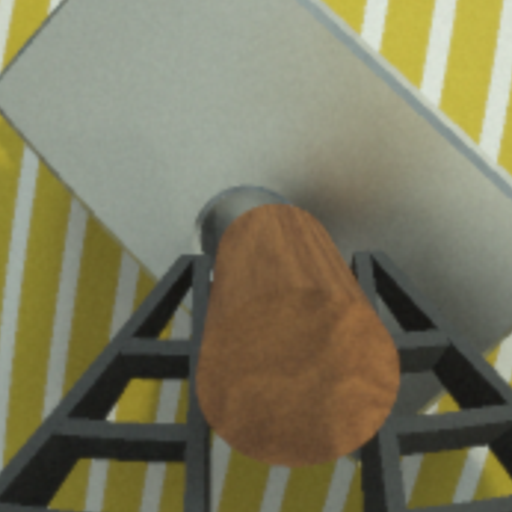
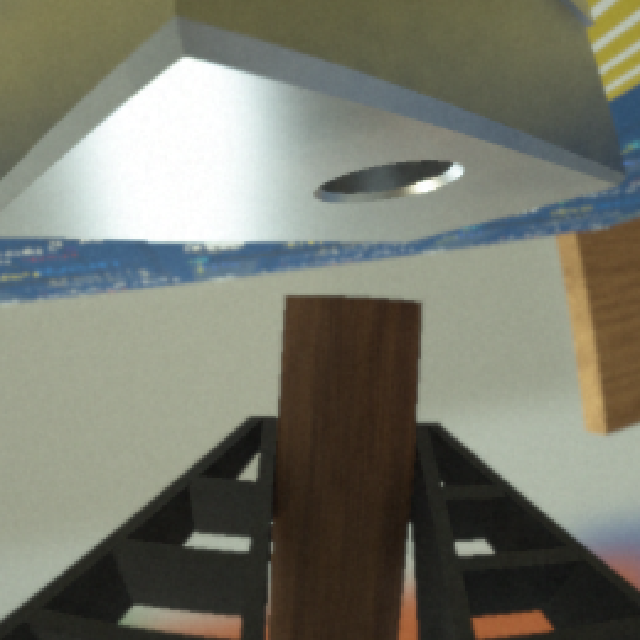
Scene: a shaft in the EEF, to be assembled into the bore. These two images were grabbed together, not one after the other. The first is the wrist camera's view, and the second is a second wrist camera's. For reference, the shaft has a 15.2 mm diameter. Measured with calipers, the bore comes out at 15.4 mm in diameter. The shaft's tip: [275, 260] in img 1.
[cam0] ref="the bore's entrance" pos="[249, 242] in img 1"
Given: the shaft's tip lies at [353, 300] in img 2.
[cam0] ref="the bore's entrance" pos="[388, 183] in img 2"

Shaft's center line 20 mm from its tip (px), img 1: [283, 303]
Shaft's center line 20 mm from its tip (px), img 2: [343, 478]
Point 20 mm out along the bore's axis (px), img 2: [417, 360]
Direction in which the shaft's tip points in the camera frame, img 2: [0.05, -0.99, 0.16]
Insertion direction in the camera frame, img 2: [-0.15, -0.98, 0.16]
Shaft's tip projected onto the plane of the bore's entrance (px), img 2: [336, 191]
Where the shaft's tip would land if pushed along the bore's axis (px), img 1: [288, 240]
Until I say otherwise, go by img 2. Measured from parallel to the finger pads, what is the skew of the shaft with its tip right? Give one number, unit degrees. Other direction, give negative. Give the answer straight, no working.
0
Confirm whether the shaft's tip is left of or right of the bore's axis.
Left
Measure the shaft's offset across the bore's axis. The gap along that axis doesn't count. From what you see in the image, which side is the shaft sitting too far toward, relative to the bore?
The left
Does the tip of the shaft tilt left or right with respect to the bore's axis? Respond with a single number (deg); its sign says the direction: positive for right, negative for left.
+11
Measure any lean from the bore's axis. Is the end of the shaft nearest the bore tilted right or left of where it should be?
right
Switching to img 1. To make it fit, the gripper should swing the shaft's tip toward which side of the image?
Right
